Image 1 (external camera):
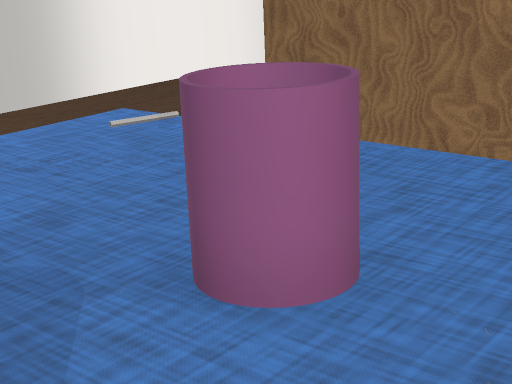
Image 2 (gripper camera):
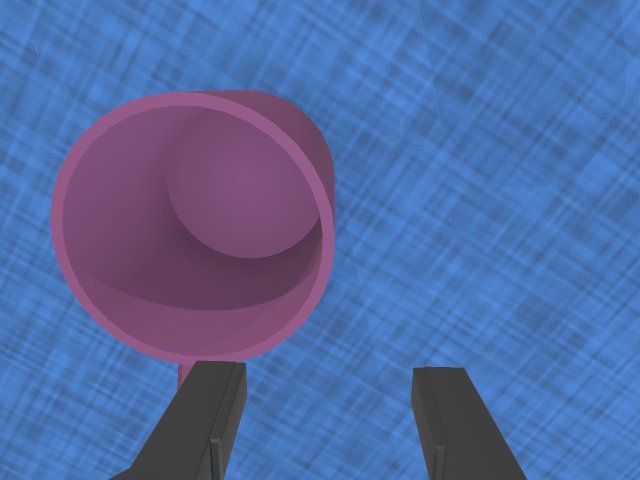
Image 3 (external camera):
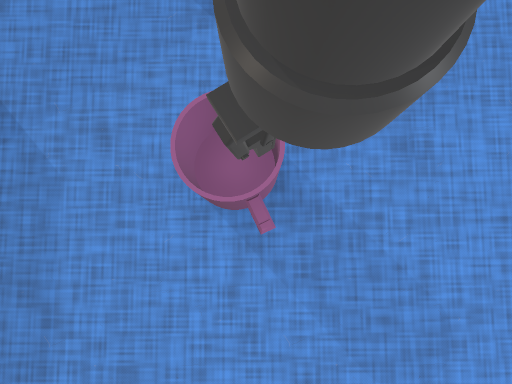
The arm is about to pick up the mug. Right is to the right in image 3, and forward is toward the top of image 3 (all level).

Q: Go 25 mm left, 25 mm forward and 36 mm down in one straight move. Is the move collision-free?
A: Yes.
